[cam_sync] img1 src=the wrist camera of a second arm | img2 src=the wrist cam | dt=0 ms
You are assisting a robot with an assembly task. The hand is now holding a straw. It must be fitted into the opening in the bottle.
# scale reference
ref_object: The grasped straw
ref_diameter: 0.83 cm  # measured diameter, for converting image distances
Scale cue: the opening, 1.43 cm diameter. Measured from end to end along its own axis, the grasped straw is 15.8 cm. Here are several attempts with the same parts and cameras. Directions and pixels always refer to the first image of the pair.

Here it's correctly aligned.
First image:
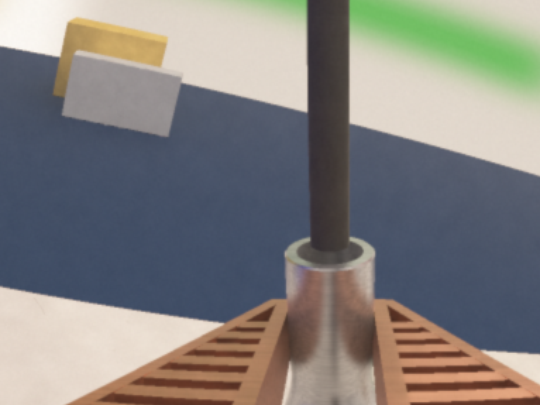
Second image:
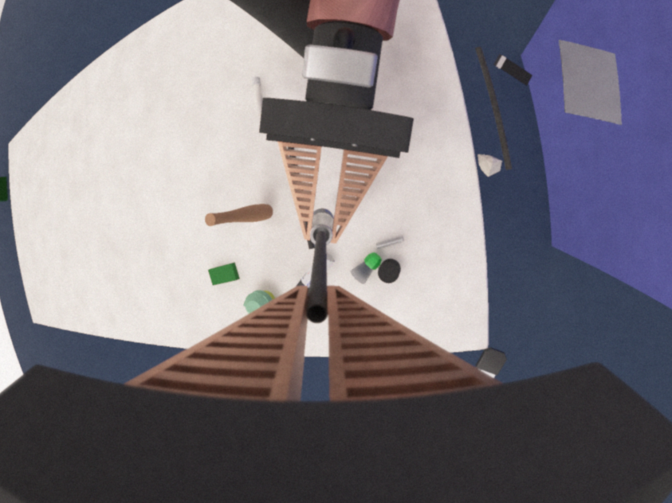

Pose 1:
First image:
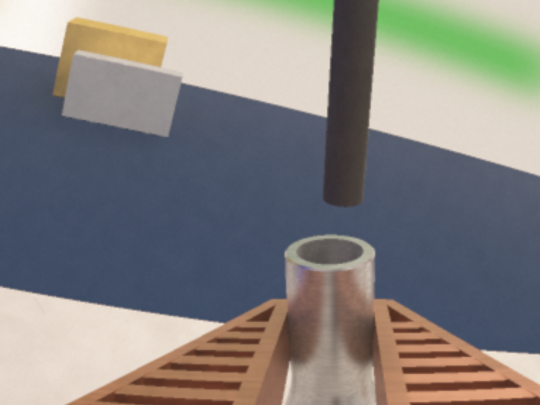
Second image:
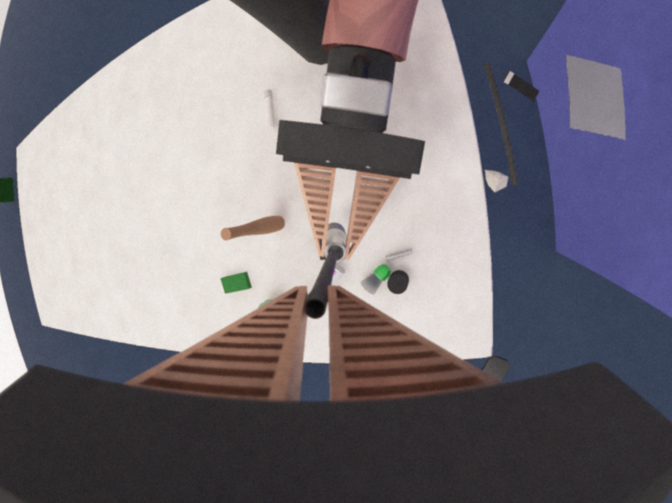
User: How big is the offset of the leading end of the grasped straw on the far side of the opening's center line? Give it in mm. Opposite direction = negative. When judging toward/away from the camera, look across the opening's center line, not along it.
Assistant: -1.1
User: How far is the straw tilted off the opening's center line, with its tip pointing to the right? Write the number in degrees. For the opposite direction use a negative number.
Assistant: -4
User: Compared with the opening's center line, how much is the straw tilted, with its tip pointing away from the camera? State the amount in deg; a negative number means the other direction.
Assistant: 6
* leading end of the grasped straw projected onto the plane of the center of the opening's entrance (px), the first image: x=342, y=252
